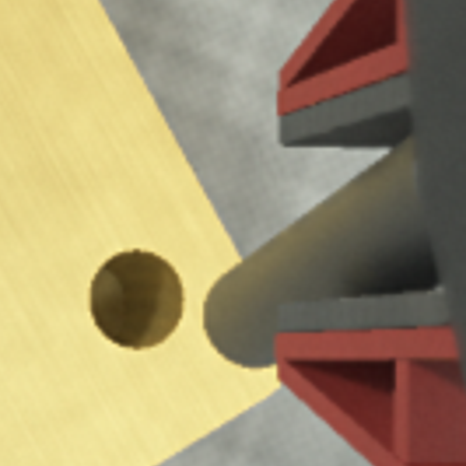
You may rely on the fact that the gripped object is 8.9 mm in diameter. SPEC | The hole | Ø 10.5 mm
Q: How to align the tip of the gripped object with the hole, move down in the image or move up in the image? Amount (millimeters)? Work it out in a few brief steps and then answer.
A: Tip at (251, 318), hole at (136, 299)
Gap along the axis ≈ 35.7 mm
Pushed straight in, it lands at (120, 330)
Its miss has a component of 28.5 px down in the image
Scale that way ≈ 9.59 px/mm
Offset = 28.5 / 9.59 = 3.0 mm
Answer: 3.0 mm up
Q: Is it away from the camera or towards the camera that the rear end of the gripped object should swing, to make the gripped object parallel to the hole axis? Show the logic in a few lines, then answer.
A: Tip at (251, 318)
30 mm back along its center line: (363, 251)
If it were straight, that would be at (419, 304)
The difference has a component of 46.9 px towards the camera
At about 13.71 px/mm, that's 46.9 / 13.71 = 3.4 mm
Its rear end leans asin(3.4 / 30) = 7° that way, so its tip points away from the camera
Answer: Away
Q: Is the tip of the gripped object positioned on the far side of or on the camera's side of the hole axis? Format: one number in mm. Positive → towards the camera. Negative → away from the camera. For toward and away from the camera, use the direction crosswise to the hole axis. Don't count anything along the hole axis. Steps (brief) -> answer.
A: Tip at (251, 318), hole at (136, 299)
Gap along the axis ≈ 35.7 mm
Pushed straight in, it lands at (120, 330)
Its miss has a component of 19.9 px towards the camera
Scale that way ≈ 9.19 px/mm
Offset = 19.9 / 9.19 = 2.2 mm
Answer: 2.2
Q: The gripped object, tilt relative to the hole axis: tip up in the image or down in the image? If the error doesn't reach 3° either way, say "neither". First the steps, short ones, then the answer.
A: Tip at (251, 318)
30 mm back along its center line: (363, 251)
If it were straight, that would be at (419, 304)
The difference has a component of 58.4 px up in the image
At about 14.74 px/mm, that's 58.4 / 14.74 = 4.0 mm
Its rear end leans asin(4.0 / 30) = 8° that way, so its tip points down in the image
Answer: Down
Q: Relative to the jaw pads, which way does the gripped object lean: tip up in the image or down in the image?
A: Down
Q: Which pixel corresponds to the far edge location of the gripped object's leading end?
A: (289, 313)
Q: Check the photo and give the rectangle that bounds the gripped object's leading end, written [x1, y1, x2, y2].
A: [212, 280, 289, 357]
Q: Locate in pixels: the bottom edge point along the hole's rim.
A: (142, 349)
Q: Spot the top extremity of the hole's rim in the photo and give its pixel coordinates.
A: (131, 249)
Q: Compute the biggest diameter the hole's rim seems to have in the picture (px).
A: 100
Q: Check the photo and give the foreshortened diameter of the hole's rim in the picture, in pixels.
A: 95
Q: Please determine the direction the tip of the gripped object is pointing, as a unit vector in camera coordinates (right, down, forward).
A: [-0.06, 0.14, 0.99]
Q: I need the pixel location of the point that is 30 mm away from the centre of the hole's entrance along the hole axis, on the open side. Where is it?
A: (245, 284)
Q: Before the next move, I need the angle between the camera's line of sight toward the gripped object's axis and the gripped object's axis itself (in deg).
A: 17
